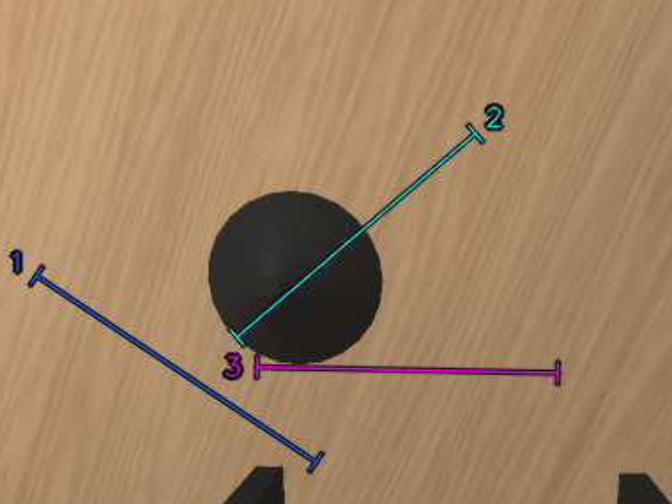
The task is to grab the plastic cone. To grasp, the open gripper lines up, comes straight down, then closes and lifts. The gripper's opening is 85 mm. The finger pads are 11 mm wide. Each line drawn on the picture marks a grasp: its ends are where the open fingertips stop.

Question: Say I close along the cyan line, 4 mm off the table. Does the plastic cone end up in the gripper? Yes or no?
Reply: No
